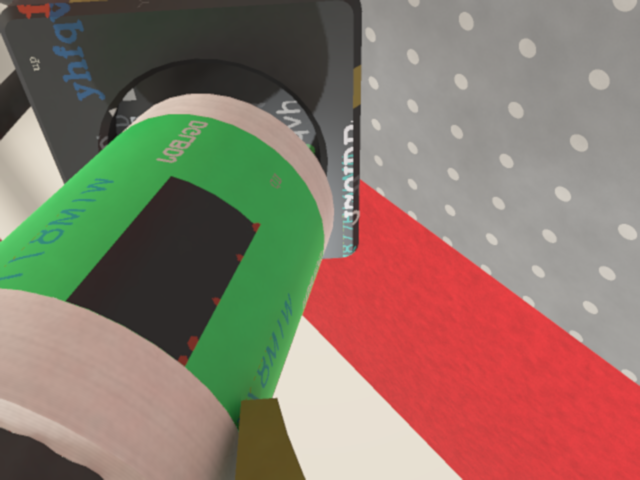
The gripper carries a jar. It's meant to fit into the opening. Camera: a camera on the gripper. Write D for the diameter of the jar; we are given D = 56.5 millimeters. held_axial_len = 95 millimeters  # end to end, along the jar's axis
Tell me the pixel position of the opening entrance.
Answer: [215, 166]
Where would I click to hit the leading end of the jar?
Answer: [227, 195]
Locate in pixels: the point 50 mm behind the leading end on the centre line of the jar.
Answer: [132, 340]
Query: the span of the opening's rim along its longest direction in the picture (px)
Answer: 217 px
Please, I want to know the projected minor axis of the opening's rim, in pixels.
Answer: 175 px
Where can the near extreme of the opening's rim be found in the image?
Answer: [228, 68]
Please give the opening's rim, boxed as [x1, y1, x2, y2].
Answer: [106, 66, 320, 244]
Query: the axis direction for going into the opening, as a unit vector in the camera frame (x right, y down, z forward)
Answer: [-0.05, -0.66, 0.75]
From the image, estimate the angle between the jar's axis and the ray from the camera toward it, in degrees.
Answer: 41 degrees
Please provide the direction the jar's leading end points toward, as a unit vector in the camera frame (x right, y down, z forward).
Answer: [0.24, -0.59, 0.77]
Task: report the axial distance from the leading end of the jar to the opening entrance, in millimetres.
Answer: 18.9 mm
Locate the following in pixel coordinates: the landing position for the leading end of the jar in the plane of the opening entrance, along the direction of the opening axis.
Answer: [232, 154]
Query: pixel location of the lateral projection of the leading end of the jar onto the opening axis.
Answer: [209, 207]
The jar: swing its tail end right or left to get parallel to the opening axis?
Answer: right
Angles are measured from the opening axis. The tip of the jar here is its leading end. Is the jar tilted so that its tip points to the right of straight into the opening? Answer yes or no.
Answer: yes
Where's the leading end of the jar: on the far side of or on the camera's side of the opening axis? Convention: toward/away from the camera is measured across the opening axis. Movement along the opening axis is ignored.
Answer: camera's side
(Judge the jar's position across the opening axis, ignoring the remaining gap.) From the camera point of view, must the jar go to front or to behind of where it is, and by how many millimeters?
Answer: To behind, 5.1 mm
